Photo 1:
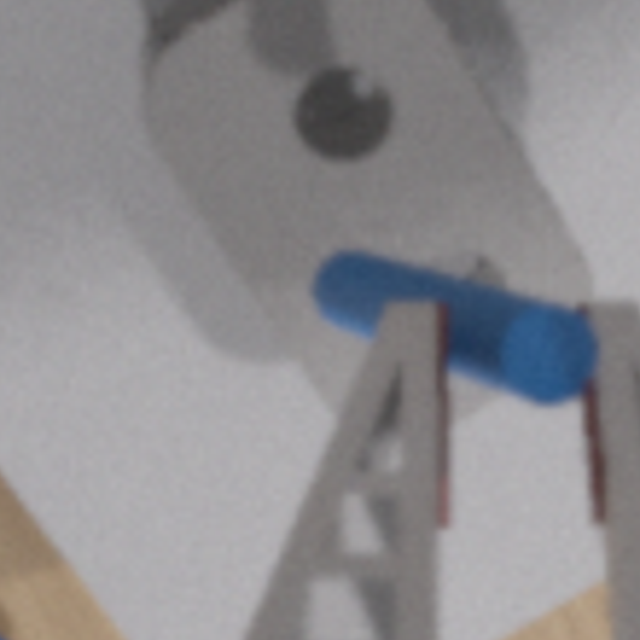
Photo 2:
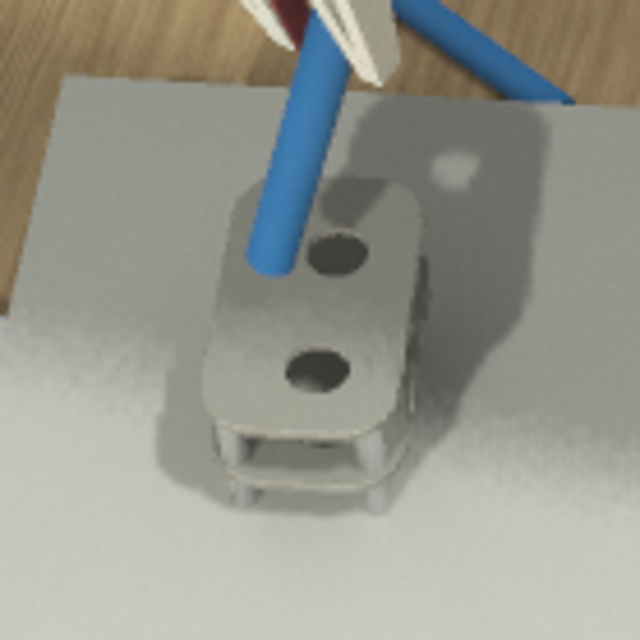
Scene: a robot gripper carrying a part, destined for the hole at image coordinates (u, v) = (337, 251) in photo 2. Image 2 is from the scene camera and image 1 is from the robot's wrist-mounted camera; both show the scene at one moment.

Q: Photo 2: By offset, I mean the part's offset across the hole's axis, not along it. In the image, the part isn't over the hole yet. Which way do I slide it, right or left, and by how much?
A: Right, 12.1 mm

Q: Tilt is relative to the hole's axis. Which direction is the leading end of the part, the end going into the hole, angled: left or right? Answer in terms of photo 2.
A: left

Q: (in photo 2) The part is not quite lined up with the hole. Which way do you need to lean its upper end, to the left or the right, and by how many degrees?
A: To the left, 18°

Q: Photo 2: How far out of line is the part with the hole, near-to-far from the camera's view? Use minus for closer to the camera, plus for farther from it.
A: -10.7 mm

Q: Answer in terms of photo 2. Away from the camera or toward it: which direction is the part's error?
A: Toward the camera.

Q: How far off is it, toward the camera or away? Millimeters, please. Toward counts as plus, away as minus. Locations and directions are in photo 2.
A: +10.7 mm

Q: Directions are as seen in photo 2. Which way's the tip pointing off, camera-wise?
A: Toward the camera.
